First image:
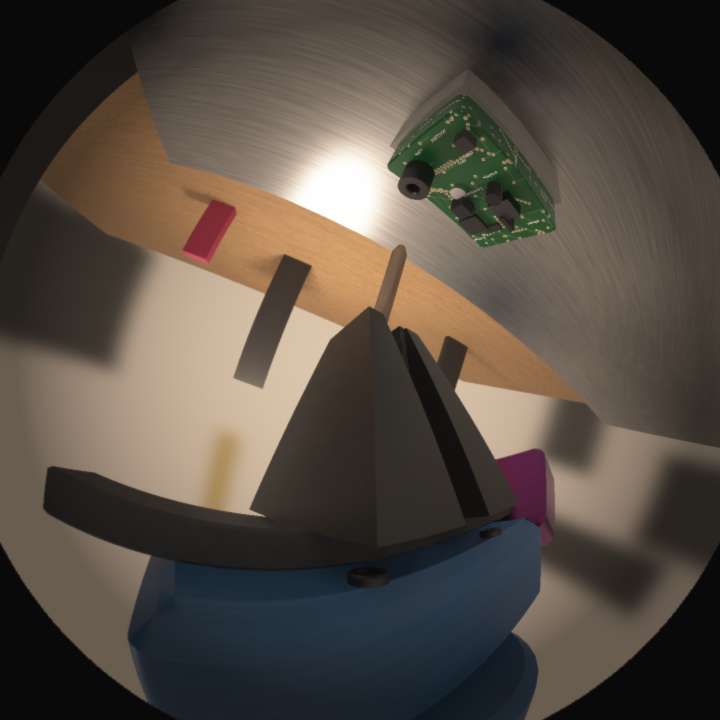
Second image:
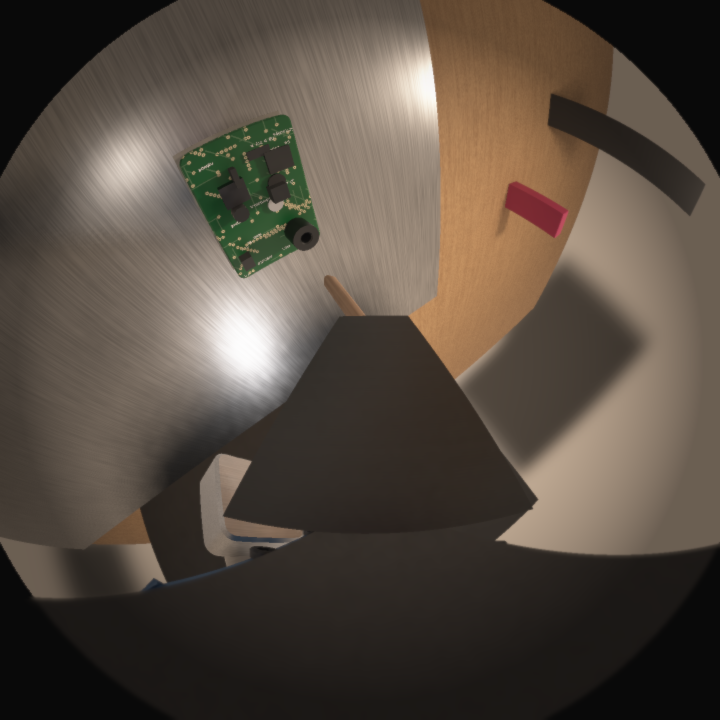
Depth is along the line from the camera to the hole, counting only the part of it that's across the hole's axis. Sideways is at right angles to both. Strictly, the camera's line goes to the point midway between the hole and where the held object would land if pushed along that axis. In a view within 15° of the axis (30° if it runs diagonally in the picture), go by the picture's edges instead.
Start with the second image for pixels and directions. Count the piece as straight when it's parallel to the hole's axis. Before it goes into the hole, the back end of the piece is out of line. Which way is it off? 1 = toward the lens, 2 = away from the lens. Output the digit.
1

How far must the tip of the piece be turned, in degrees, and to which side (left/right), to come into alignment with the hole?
4 degrees, left

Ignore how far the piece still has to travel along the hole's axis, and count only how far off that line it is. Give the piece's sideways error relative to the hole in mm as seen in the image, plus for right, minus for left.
-5.6 mm

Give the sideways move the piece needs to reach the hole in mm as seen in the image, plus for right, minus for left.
+5.6 mm

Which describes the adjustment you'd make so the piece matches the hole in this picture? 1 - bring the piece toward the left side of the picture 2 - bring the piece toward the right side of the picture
2
